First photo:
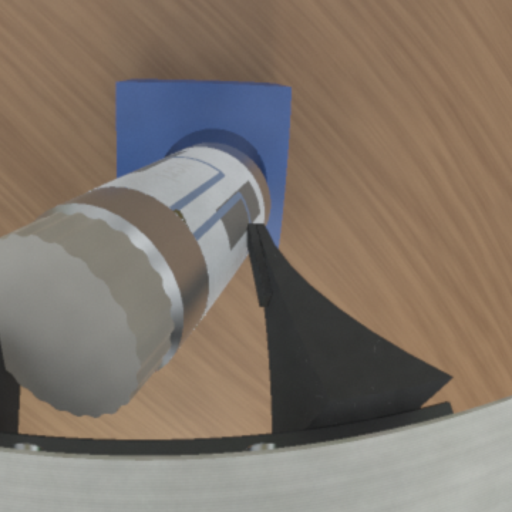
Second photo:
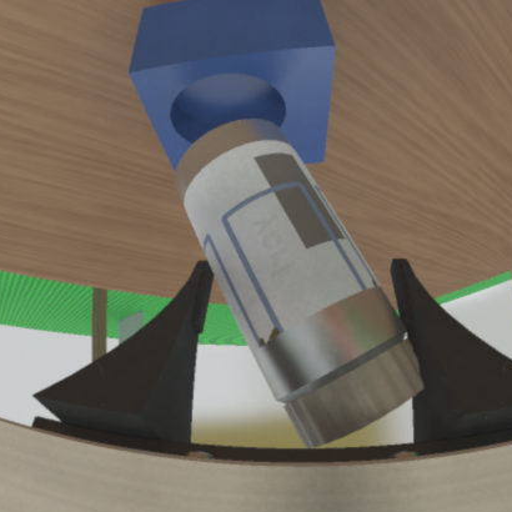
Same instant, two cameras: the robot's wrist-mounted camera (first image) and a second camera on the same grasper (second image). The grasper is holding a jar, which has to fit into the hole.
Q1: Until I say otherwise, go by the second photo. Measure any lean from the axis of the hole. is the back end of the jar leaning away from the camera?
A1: no
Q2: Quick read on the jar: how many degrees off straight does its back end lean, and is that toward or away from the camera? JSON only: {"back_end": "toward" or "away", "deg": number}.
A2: {"back_end": "toward", "deg": 3}
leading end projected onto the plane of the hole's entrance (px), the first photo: (213, 184)
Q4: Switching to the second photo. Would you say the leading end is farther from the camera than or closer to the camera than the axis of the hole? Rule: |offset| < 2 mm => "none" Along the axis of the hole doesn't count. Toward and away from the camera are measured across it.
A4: none
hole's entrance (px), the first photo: (212, 183)
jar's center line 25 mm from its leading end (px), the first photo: (185, 223)
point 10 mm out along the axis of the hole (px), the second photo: (229, 138)
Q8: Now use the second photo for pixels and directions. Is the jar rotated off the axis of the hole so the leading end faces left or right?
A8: left
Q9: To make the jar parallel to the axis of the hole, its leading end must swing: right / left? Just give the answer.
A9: right
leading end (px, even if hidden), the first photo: (215, 199)
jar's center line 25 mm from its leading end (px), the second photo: (263, 222)
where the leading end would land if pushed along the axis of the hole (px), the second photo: (227, 115)
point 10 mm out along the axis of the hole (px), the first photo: (213, 191)
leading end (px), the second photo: (229, 159)
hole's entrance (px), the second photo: (228, 116)
